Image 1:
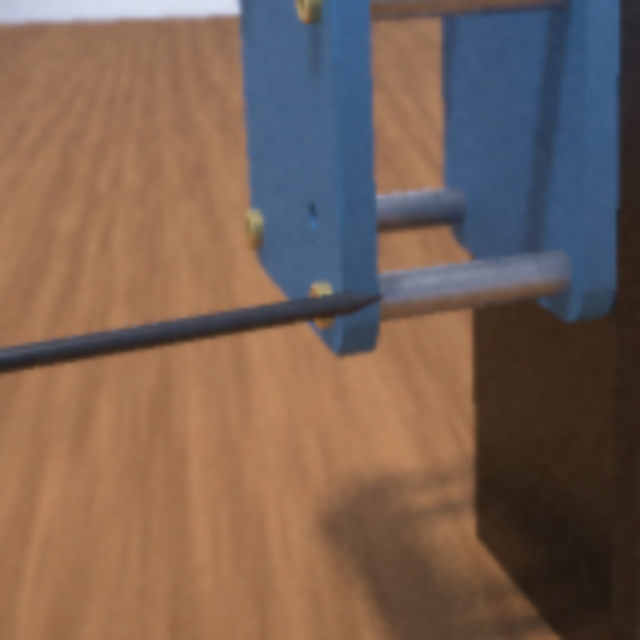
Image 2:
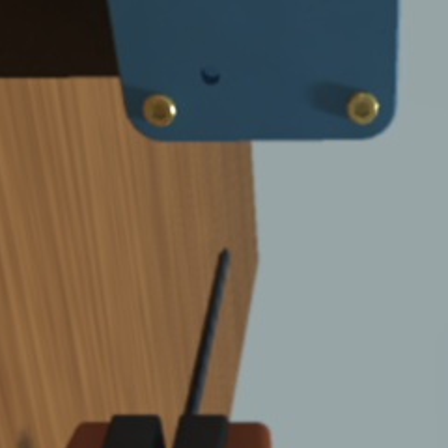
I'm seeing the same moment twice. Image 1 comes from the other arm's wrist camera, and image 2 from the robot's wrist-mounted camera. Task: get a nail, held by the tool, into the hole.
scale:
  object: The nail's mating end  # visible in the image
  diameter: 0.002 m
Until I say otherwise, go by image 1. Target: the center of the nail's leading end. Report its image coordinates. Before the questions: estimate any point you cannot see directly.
(382, 297)
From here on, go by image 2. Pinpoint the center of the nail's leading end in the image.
(226, 247)
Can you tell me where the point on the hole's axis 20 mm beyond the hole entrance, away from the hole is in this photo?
(196, 126)
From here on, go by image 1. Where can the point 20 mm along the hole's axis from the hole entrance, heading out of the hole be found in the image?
(116, 238)
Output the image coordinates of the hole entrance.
(312, 215)
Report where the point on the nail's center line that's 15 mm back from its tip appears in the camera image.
(206, 326)
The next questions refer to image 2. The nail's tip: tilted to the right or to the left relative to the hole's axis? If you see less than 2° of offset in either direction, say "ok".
ok
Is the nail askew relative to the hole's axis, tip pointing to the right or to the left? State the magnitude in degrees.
2° right
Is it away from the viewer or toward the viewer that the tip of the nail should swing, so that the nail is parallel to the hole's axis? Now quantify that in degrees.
0°
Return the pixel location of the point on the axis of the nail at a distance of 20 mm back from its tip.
(212, 311)
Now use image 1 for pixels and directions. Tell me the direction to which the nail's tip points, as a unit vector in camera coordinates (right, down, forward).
[0.93, -0.13, 0.35]
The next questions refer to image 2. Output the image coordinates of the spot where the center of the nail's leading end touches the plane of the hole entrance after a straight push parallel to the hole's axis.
(226, 243)
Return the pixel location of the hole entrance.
(210, 75)
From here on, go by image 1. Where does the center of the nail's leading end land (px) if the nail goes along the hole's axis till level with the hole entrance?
(399, 294)
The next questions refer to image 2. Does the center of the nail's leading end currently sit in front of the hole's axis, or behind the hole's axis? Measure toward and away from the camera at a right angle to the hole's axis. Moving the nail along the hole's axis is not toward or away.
behind
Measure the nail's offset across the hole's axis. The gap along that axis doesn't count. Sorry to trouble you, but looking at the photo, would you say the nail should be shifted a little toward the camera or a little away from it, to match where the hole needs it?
toward
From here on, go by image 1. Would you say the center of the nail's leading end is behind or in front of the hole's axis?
in front
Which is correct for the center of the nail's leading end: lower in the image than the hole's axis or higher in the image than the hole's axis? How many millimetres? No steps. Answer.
8.4 mm lower
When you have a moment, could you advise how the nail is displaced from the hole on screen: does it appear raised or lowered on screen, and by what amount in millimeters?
Lowered, 8.4 mm
